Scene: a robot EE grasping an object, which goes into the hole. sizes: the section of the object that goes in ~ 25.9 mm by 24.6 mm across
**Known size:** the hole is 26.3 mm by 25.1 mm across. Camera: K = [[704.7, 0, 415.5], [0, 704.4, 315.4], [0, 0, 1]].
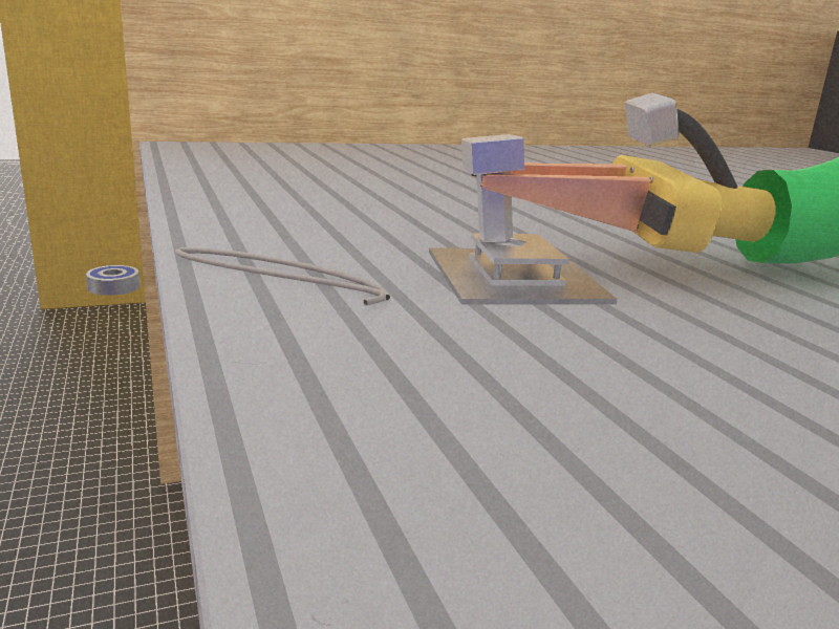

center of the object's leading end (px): [495, 238]
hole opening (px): [508, 241]
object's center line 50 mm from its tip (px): [493, 173]
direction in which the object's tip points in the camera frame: [0.08, 0.95, 0.31]
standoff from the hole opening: 2.1 mm
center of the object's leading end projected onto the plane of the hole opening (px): [495, 241]

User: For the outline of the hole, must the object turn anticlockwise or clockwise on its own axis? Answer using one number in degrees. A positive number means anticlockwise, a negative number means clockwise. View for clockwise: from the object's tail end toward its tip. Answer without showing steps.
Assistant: 1.5

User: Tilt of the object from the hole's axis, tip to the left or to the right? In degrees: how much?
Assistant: right, 8.1°

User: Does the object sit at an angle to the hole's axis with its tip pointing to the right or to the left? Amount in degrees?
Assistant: right, 8.1°

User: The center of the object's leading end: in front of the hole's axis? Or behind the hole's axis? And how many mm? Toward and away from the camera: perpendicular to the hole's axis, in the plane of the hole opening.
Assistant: Hard to tell from this view: probably between 11.0 mm in front and 3.0 mm behind. A closer look or another angle would help.
